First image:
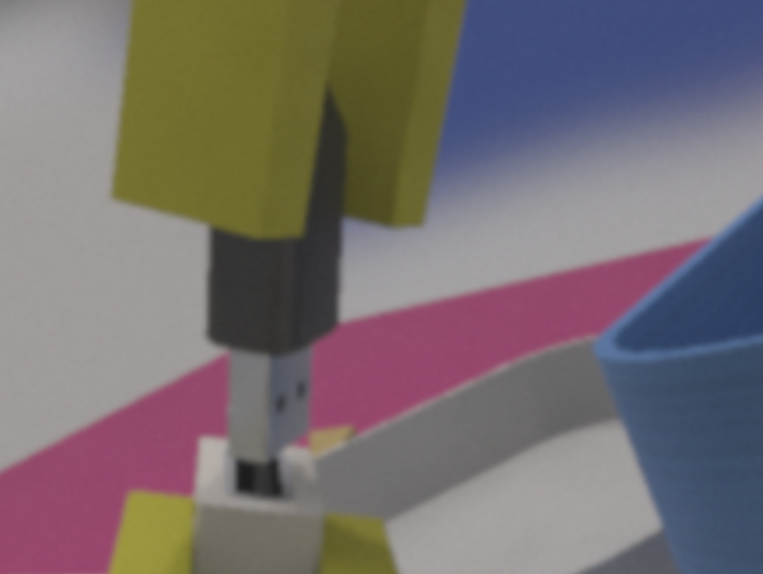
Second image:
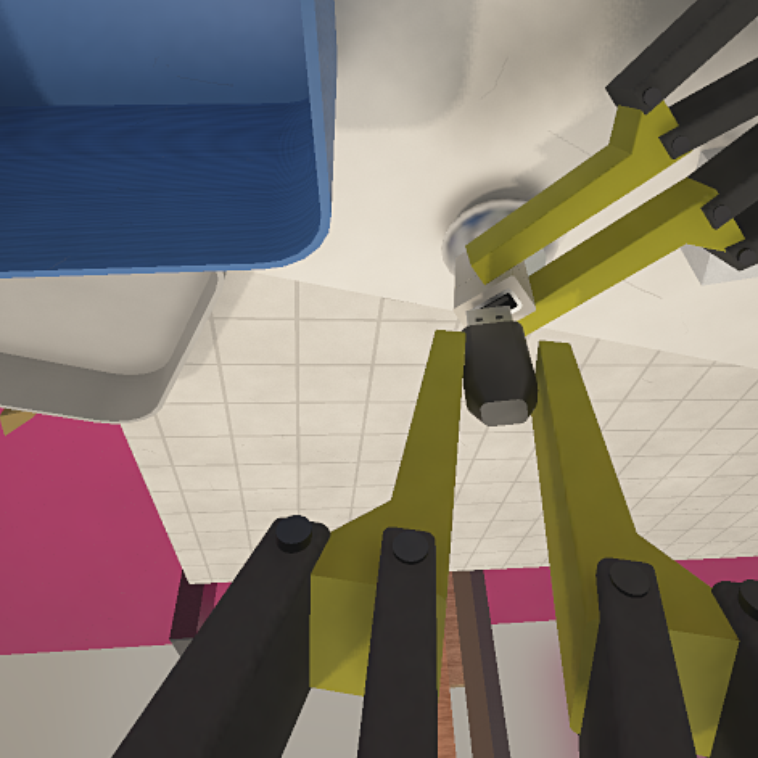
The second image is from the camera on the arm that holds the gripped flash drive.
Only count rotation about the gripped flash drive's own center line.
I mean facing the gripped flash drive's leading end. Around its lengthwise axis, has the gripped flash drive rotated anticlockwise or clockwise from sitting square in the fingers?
clockwise
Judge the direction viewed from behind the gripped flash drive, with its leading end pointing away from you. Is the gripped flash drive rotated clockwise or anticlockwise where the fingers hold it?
anticlockwise
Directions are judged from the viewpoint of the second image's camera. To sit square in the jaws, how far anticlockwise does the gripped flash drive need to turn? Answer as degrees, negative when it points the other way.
-11
